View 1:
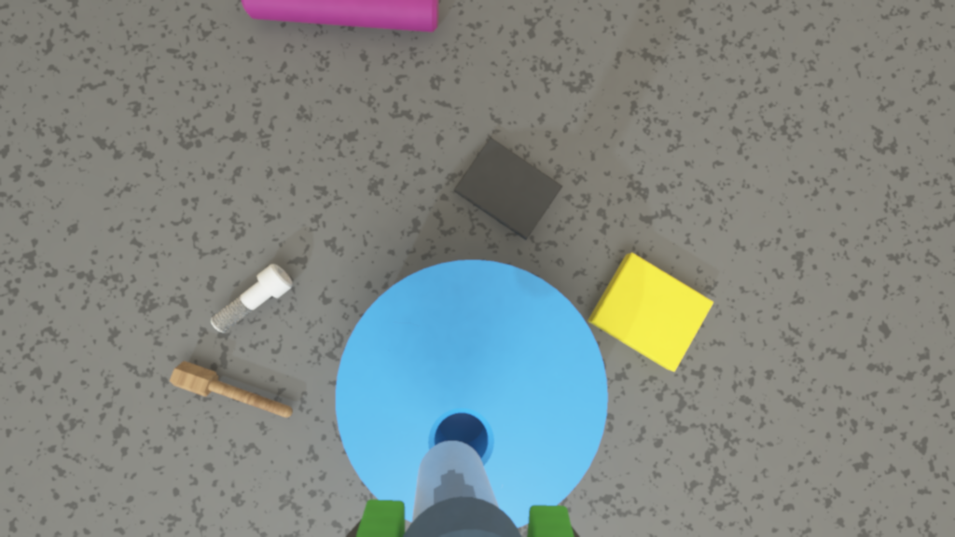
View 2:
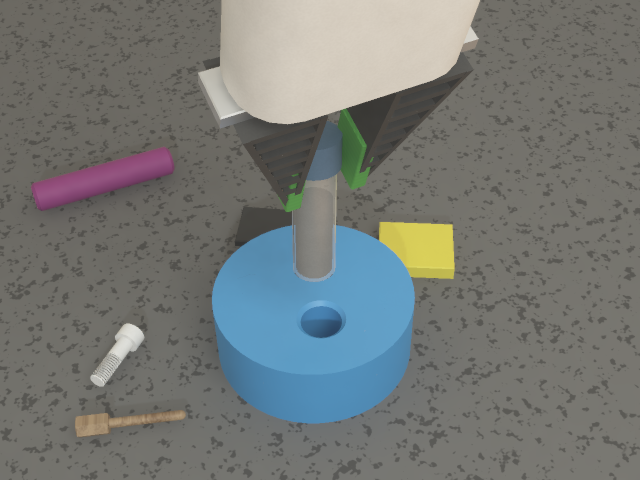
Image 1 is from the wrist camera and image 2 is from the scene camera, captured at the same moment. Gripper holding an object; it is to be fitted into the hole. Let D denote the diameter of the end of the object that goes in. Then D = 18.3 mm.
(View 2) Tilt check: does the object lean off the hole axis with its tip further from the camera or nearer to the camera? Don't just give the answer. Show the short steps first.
If it were straight, the object would be seen about 43° from end-on
It's seen about 49° from end-on
Its tail end leans 49 - 43 = 6° further from the camera, so its tip points nearer to the camera
Final answer: nearer
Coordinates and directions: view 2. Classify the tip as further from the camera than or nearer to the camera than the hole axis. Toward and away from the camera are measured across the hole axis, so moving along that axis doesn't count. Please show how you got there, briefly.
View 2: tip at (314, 269), hole at (321, 319)
View 1: tip at (451, 474), hole at (461, 441)
Let g be the gap along the axis, d the offset away from view 2's camera, and s the offset to the right in view 2
s ≈ -2.7 mm
In view 2 it looks 21.5 mm out along the axis: 0.65 g + 0.76 d = 21.5
In view 1 it looks 8.6 mm out along the axis: 0.27 g - 0.87 d + 0.42 s = 8.6
Solving: g = 33.9 mm, d = -0.7 mm
Final answer: nearer
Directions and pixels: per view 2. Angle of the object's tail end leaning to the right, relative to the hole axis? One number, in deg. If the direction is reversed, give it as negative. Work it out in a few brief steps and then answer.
Tip at (314, 269)
50 mm back along its center line: (314, 175)
If it were straight, that would be at (312, 182)
The difference has a component of 2.2 px to the right
At about 2.51 px/mm, that's 2.2 / 2.51 = 0.9 mm
Its tail end leans asin(0.9 / 50) = 1° that way, so its tip points to the left
Final answer: 1
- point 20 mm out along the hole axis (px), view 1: (461, 460)
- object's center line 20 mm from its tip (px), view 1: (453, 497)
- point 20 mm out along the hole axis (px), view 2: (320, 289)
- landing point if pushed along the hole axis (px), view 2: (315, 320)
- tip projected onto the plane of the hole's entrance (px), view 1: (453, 439)
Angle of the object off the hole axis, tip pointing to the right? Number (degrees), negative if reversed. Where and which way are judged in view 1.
-3
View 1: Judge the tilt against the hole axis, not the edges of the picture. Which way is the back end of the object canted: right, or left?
It's canted right.
